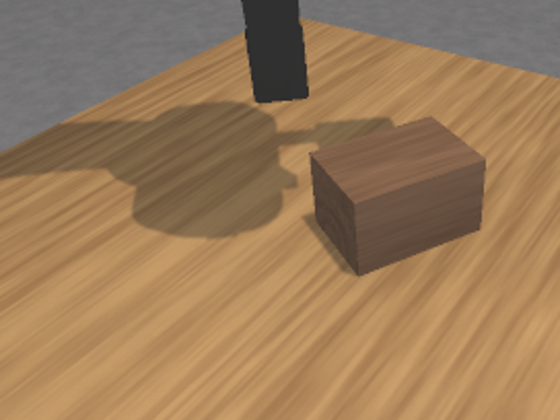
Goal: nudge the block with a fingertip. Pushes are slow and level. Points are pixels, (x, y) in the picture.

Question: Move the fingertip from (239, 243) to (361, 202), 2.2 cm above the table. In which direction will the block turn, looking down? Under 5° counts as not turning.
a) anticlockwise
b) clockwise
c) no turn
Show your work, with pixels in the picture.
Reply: In the picture, it goes mostly right.
The center of mass is at (396, 191).
The push's line passes through the center of mass.
Pushing right, through the center of mass, slides it with almost no turn.
Answer: c
